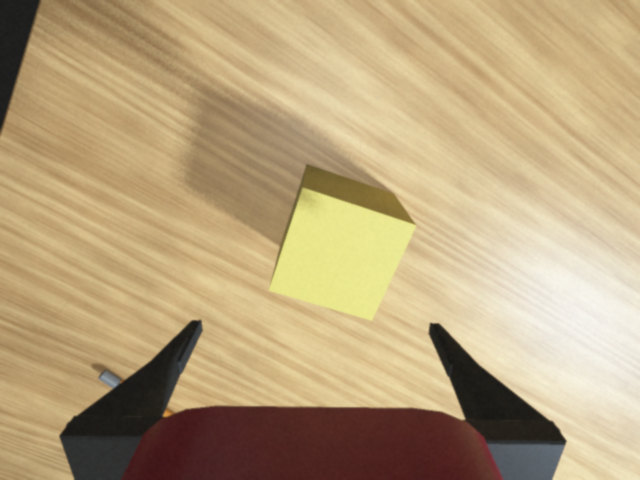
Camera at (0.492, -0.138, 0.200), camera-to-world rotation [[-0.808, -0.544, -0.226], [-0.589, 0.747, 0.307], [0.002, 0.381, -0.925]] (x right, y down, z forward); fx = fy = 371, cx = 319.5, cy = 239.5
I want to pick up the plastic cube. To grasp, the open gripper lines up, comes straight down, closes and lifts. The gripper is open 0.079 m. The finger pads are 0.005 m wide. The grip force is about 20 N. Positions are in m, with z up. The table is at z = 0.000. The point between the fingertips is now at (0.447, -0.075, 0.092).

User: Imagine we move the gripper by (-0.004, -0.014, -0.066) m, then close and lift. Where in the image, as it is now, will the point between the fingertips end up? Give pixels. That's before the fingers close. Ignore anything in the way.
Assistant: (339, 232)

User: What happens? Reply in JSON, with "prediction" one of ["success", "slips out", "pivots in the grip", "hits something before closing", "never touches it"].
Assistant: {"prediction": "success"}
